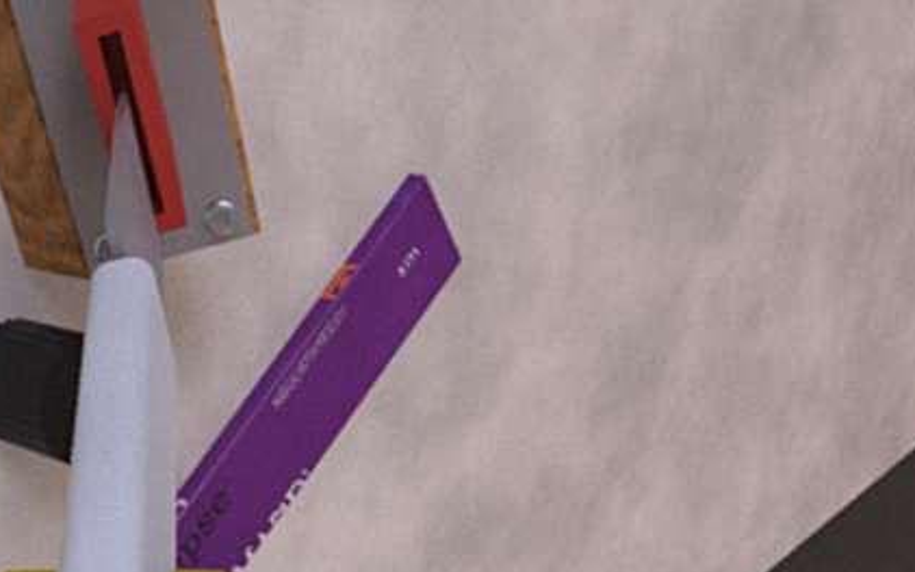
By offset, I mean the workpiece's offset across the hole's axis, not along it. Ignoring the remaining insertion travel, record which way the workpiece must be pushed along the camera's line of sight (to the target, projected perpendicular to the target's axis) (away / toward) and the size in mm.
Toward, 6.6 mm
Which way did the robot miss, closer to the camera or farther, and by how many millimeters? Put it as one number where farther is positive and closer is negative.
+6.6 mm
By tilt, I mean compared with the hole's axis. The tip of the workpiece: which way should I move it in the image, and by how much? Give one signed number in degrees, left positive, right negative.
3°
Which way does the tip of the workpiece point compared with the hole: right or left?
Right
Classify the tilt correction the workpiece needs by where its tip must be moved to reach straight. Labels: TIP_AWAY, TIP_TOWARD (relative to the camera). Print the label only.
TIP_AWAY
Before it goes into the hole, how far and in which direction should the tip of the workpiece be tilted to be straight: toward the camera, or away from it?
4° away from the camera
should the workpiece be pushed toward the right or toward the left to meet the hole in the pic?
toward the left
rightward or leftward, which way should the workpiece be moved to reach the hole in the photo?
leftward
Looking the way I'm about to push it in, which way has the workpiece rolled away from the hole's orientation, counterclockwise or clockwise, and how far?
Clockwise, 2°.
